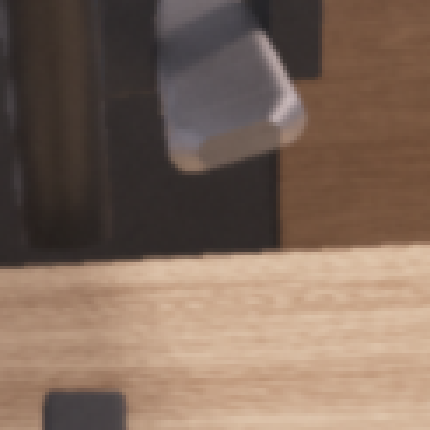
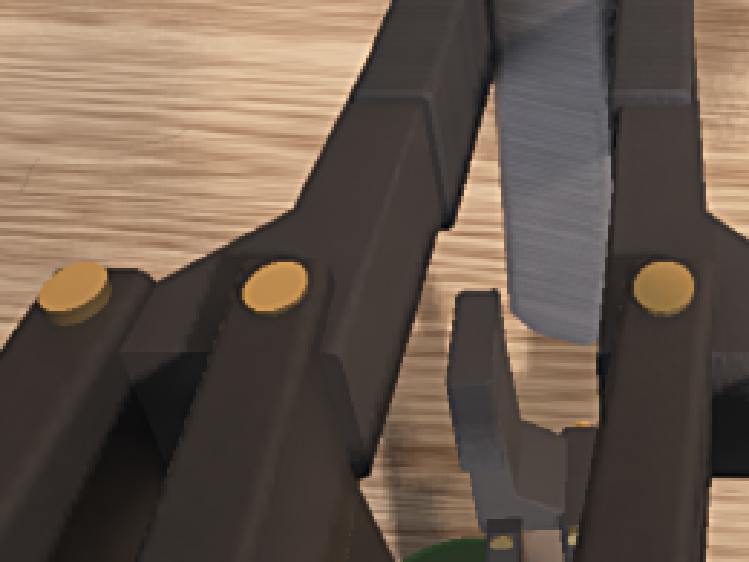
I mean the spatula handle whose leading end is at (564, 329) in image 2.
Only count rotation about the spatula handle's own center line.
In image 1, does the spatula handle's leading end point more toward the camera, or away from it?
Toward

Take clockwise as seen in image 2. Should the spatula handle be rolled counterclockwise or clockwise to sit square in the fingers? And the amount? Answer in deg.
14 degrees counterclockwise

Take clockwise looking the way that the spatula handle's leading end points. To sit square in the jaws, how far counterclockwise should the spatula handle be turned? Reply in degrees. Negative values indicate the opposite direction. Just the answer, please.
+14

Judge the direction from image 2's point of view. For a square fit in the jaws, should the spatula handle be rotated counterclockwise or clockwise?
Counterclockwise

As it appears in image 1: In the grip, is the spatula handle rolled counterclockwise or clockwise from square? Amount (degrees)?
14 degrees counterclockwise
